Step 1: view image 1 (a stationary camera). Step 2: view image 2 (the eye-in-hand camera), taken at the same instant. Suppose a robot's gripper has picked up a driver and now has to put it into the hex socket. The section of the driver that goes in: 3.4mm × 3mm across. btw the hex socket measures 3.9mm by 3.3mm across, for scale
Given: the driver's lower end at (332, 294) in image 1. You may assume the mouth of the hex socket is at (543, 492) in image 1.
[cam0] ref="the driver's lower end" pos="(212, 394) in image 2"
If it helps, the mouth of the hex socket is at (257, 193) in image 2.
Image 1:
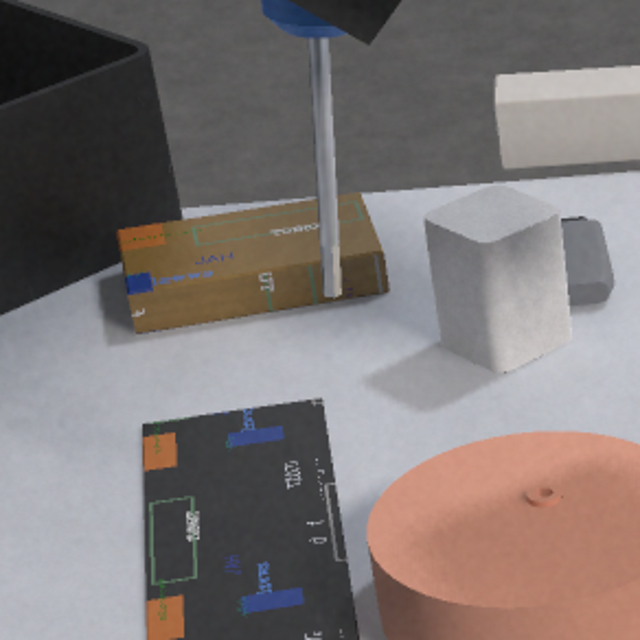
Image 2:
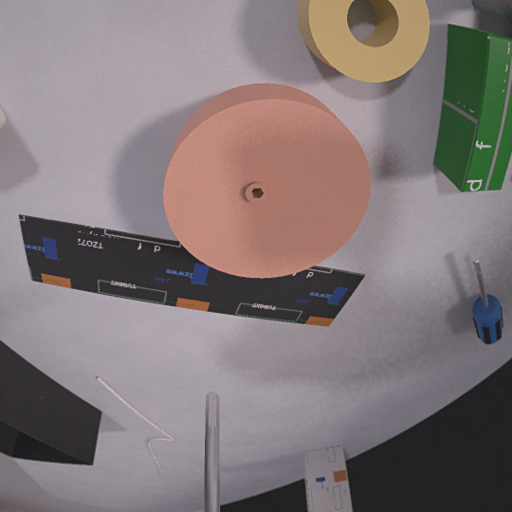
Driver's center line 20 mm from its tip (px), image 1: (326, 189)
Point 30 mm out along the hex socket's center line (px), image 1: (528, 353)
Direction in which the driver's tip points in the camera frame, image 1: [-0.05, 0.84, 0.53]
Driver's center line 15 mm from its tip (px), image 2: (212, 448)
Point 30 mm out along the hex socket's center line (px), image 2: (269, 266)
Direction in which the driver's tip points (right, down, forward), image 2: [0.00, -0.59, 0.81]
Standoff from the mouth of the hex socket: 44.7 mm
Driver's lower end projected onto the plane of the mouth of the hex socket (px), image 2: (213, 272)
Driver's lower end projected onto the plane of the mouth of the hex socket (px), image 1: (366, 505)
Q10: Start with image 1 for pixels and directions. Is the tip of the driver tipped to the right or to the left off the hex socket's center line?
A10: Left
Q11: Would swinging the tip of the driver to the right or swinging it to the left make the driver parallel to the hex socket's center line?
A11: Right
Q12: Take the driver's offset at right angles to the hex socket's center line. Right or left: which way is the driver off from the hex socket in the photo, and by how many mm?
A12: Left, 33.3 mm
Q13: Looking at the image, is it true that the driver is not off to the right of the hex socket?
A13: Yes
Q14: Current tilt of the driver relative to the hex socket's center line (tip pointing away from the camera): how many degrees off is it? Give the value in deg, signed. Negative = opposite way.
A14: -1
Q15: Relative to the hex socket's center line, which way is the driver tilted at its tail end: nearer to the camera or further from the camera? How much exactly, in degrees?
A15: 1° further
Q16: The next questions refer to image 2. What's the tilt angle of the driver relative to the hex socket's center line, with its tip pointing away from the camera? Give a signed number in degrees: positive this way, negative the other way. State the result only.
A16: 6
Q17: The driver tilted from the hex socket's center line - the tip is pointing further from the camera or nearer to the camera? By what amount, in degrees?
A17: 6° further
